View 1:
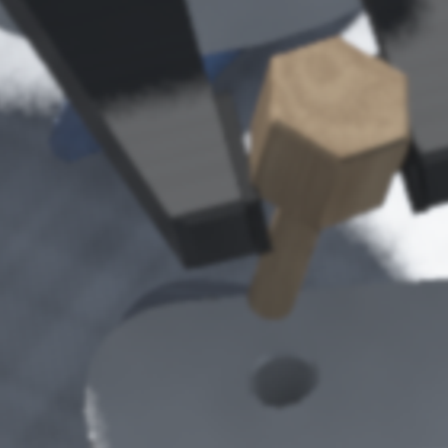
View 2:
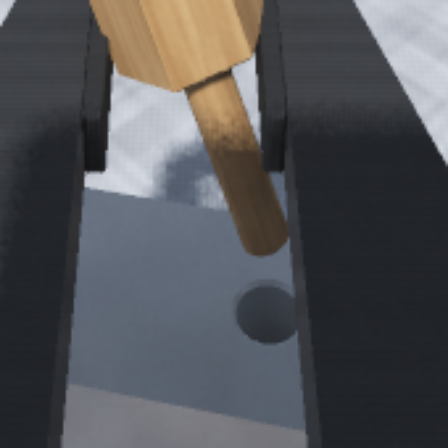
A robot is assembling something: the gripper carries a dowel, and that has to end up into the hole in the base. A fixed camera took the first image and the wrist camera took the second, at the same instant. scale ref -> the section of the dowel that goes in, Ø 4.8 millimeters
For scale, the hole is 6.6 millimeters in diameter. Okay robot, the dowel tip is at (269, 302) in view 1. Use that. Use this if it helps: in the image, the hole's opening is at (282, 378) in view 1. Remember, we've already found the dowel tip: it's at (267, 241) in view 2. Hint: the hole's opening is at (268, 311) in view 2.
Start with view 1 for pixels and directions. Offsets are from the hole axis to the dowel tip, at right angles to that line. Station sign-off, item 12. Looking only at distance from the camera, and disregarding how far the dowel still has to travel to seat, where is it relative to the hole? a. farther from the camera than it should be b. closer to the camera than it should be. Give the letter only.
a
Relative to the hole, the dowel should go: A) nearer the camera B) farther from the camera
A
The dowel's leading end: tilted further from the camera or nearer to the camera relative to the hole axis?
further
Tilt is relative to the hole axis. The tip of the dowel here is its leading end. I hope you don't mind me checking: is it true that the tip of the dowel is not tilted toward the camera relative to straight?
Yes
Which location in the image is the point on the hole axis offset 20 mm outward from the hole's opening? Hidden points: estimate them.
(251, 251)
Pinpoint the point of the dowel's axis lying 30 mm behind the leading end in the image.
(331, 125)
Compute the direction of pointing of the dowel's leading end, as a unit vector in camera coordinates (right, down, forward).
[-0.25, 0.49, 0.83]
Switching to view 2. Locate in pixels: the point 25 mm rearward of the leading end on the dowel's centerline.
(187, 25)
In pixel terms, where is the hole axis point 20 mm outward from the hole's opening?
(275, 172)
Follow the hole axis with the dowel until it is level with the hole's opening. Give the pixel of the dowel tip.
(263, 316)
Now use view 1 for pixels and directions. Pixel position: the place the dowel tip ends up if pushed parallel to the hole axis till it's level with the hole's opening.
(286, 372)
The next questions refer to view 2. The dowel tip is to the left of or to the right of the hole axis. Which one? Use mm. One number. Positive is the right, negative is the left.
-0.5
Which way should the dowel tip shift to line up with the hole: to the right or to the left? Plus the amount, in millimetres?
right, 0.5 mm
